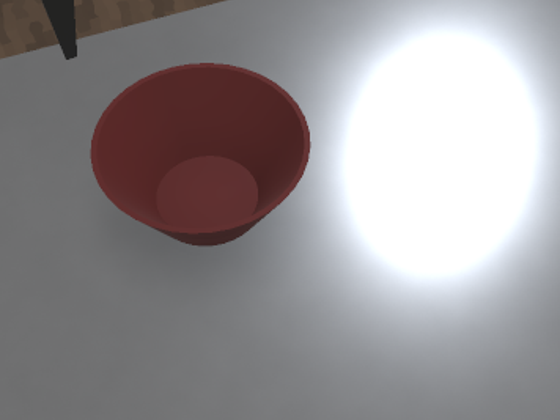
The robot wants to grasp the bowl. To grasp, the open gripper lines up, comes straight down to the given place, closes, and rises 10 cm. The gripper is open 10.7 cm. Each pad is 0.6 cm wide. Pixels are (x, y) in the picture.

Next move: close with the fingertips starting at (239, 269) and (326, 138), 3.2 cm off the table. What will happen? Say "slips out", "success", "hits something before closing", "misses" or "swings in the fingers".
slips out
